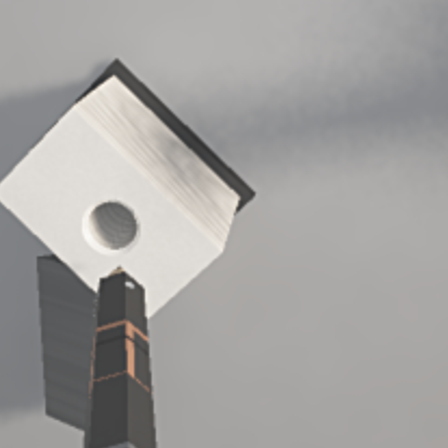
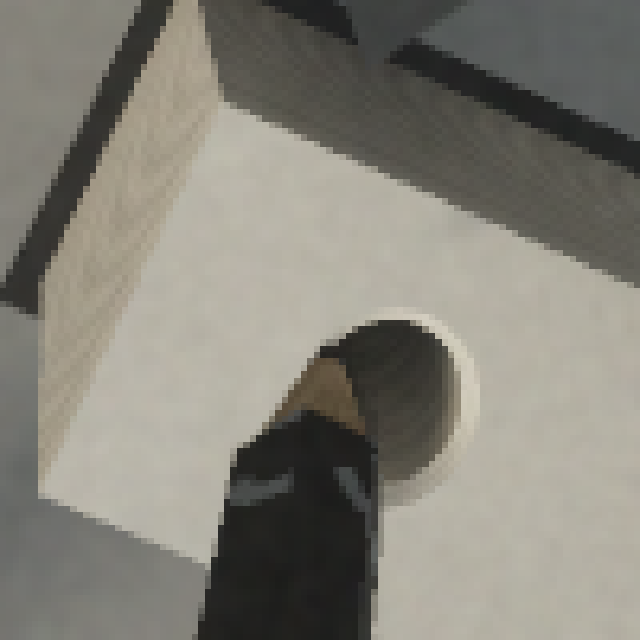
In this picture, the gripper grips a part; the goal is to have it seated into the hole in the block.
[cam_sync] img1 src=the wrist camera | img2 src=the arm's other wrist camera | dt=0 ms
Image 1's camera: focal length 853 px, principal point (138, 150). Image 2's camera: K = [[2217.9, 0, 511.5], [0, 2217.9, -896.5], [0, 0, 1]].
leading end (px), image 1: (119, 268)
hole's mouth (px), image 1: (111, 227)
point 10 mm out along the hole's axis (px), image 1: (98, 246)
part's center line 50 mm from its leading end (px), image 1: (119, 395)
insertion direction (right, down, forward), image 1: [0.21, -0.26, 0.94]
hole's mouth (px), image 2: (388, 407)
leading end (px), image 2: (328, 348)
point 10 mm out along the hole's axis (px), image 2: (413, 483)
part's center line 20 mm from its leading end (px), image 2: (297, 562)
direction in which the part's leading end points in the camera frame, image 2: [0.00, 0.00, 1.00]
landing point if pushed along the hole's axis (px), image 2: (320, 321)
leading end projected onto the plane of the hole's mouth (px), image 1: (124, 260)
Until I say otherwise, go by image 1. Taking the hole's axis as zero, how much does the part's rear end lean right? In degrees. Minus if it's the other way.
+13
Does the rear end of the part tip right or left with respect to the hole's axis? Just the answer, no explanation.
right
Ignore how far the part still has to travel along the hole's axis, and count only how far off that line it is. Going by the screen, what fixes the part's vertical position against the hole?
Bring it higher
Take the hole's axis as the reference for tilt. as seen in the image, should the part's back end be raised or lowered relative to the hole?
it should be lowered.
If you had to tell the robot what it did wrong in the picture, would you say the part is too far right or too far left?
I'd say it's too far right.
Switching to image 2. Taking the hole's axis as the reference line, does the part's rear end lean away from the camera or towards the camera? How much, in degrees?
away, 4°
